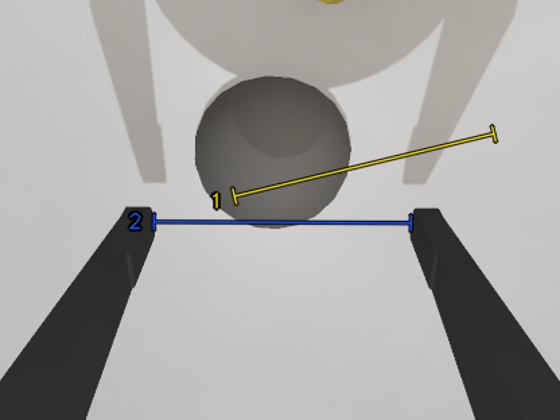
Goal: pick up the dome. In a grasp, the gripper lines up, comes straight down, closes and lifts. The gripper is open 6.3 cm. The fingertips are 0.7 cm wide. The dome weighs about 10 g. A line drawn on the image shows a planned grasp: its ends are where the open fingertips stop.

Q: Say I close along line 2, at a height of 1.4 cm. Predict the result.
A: It slips out of the fingers as they lift.
